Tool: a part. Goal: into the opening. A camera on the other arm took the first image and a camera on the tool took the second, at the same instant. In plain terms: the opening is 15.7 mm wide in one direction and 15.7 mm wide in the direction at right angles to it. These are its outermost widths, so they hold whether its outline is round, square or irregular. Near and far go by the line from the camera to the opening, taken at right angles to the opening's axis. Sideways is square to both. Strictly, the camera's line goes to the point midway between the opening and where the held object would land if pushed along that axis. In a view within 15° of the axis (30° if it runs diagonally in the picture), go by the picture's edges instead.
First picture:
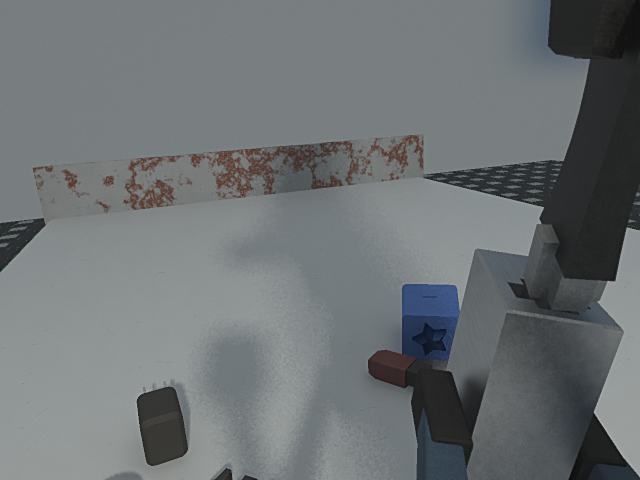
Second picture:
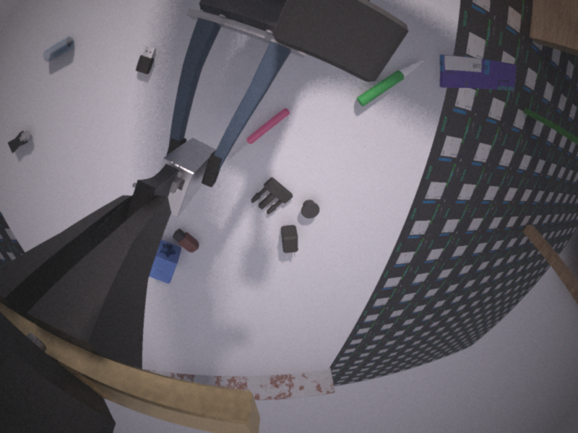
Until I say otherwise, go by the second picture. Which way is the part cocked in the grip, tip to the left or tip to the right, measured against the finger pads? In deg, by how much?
13 degrees left
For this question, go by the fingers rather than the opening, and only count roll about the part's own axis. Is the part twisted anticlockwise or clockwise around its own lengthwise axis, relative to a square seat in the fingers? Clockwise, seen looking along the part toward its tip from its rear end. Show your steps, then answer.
Across its tip, its midline runs from (161, 174) to (179, 182)
Square in the fingers, that would run from (160, 179) to (180, 178)
So it's rolled about 27° clockwise
So: Clockwise
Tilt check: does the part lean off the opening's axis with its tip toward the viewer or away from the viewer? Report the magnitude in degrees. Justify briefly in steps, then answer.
Tip at (170, 178)
50 mm back along its center line: (144, 201)
If it were straight, that would be at (128, 221)
The difference has a component of 22.0 px toward the viewer
At about 1.45 px/mm, that's 22.0 / 1.45 = 15.2 mm
Its rear end leans asin(15.2 / 50) = 18° that way, so its tip points away from the viewer
So: 18 degrees away
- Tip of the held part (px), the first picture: (559, 289)
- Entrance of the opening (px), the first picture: (547, 295)
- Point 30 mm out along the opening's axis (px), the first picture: (588, 162)
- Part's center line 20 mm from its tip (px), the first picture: (585, 211)
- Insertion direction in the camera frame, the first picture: [-0.11, 0.94, 0.34]
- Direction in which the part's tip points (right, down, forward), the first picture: [0.04, 0.82, 0.57]
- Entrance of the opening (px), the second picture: (173, 180)
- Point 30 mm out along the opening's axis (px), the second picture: (151, 202)
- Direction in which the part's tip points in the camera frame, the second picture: [-0.21, -0.34, 0.92]
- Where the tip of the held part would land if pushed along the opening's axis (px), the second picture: (172, 177)
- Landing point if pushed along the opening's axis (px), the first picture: (556, 299)
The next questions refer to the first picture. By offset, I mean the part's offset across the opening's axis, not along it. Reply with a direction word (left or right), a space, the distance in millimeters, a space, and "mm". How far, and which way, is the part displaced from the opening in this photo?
right 1.9 mm
